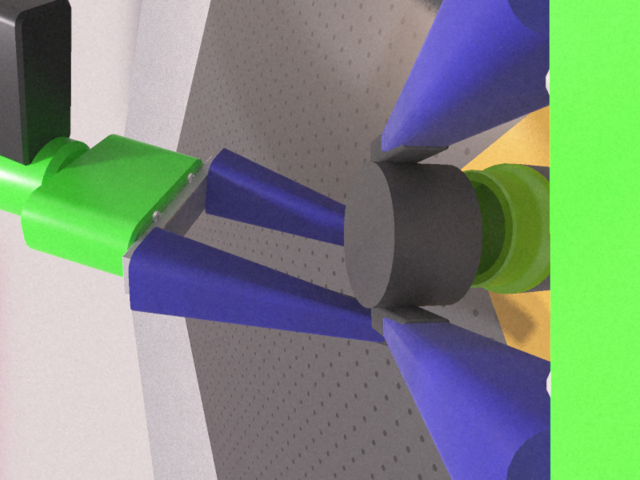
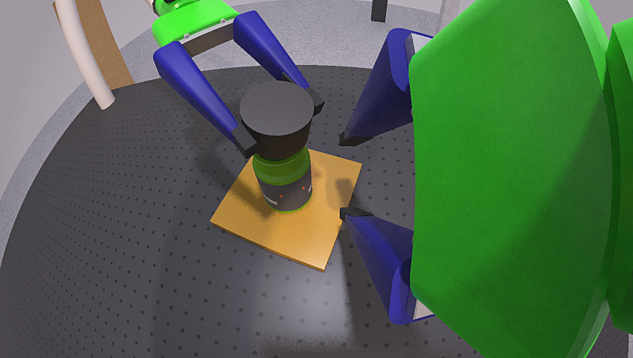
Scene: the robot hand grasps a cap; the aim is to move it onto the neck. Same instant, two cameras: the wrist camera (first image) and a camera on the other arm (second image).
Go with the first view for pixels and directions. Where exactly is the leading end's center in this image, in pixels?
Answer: (443, 234)
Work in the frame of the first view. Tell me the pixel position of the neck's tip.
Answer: (466, 228)
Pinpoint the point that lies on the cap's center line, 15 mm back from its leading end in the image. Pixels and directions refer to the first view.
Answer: (401, 234)
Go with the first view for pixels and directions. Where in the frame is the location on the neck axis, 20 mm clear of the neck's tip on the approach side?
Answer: (421, 228)
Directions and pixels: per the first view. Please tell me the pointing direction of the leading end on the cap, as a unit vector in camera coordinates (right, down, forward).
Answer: [0.97, 0.00, 0.25]
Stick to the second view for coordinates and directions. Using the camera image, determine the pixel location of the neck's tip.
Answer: (277, 144)
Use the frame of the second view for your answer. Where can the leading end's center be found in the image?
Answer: (276, 130)
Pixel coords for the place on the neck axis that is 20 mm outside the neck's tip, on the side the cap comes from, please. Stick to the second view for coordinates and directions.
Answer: (273, 124)
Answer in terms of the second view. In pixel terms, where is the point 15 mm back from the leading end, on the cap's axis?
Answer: (276, 117)
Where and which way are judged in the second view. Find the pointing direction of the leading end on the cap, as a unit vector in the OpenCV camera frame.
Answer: [-0.15, 0.41, 0.90]
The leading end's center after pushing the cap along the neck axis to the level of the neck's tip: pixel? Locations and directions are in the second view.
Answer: (278, 142)
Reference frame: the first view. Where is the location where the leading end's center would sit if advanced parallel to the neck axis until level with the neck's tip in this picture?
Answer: (468, 234)
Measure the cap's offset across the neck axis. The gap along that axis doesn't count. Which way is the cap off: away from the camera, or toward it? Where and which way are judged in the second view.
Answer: away
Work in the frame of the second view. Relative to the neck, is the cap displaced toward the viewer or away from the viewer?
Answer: Away from the viewer
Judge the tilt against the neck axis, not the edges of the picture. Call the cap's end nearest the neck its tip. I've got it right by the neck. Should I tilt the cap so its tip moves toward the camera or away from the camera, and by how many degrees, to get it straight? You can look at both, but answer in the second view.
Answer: Tip toward the camera, 13°
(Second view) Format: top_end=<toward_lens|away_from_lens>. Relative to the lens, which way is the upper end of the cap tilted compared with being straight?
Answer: top_end=toward_lens
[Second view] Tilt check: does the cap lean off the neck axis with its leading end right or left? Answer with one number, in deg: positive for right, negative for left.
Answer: -7
